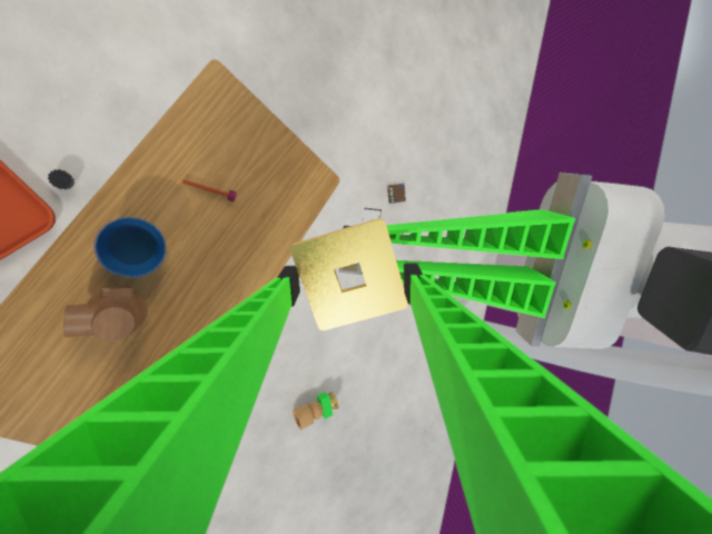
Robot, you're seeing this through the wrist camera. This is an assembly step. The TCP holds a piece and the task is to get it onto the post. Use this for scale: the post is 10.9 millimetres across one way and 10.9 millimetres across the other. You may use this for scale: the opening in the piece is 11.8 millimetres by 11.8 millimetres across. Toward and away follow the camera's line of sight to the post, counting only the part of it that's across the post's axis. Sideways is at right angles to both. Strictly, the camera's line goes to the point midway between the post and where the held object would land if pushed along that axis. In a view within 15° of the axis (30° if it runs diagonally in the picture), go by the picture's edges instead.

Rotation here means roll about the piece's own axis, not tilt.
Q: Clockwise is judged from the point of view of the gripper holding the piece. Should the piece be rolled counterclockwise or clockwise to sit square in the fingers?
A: Clockwise
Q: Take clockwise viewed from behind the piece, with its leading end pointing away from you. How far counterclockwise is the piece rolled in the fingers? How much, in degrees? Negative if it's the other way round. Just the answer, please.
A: 15
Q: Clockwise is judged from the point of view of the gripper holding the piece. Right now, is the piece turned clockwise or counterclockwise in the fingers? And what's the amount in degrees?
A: Counterclockwise, 15°
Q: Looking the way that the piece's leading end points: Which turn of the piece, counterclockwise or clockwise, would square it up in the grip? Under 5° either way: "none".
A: Clockwise
